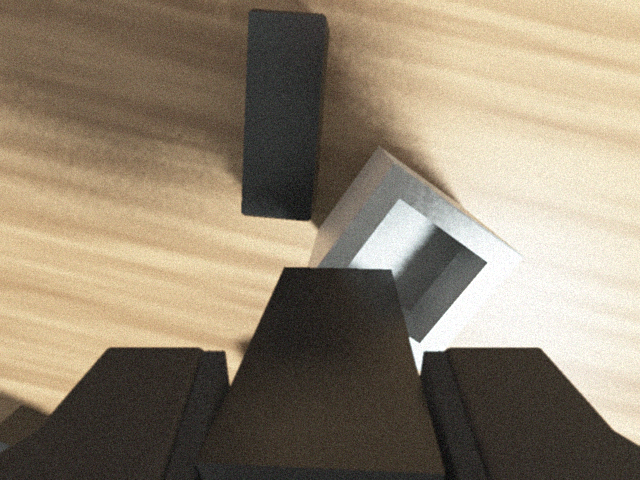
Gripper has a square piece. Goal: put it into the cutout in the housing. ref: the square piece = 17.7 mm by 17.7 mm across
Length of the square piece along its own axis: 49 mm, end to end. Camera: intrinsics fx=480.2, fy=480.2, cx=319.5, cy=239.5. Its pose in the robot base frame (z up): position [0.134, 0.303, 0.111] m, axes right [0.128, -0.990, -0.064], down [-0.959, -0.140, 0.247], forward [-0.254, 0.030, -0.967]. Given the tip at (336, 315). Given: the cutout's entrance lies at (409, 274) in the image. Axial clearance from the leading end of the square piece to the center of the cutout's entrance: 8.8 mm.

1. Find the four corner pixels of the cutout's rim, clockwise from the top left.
(399, 198), (488, 262), (419, 344), (333, 285)

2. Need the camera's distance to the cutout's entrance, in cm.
9.1 cm

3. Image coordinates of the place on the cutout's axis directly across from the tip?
(416, 290)

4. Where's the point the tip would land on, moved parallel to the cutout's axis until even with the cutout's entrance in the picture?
(338, 297)

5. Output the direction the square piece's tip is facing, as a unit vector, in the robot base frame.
[0.00, 0.00, -1.00]

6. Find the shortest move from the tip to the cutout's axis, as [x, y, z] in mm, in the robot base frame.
[6.5, -12.5, 0.0]

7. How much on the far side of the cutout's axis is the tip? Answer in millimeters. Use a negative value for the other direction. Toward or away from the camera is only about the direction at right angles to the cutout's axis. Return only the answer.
2.8

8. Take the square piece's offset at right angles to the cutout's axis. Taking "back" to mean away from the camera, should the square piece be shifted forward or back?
forward

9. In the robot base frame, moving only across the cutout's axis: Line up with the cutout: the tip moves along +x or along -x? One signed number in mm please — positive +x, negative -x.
6.5

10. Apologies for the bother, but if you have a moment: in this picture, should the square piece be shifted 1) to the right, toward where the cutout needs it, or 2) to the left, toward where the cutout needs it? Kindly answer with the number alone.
1

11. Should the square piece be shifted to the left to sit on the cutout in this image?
No

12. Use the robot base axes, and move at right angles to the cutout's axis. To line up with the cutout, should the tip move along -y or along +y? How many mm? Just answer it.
-y, 12.5 mm

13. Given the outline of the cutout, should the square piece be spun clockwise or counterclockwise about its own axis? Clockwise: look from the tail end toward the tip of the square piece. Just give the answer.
clockwise

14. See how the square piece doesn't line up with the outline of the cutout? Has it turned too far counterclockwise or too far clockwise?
counterclockwise

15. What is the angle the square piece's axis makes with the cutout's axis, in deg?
0°
